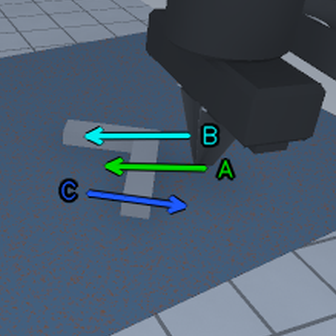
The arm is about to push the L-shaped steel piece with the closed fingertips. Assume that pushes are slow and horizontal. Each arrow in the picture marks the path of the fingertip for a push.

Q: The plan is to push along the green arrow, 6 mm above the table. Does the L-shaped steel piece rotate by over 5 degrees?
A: Yes
